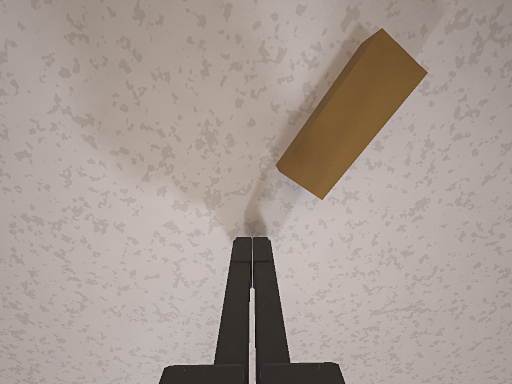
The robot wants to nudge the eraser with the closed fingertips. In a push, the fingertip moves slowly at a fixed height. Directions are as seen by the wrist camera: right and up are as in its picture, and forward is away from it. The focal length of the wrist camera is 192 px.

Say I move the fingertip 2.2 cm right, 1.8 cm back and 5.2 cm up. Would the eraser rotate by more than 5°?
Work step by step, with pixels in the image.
The push goes from [252, 249] to [300, 144].
In the image, it goes mostly up.
The center of mass is at [340, 125].
The push's line passes left of the center of mass.
Pushing up, left of the center of mass, turns it clockwise.
Answer: Yes

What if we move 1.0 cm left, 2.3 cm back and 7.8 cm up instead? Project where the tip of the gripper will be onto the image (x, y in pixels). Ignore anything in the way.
[226, 75]

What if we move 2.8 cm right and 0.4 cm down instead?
[304, 257]

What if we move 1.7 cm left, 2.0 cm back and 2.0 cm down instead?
[211, 310]
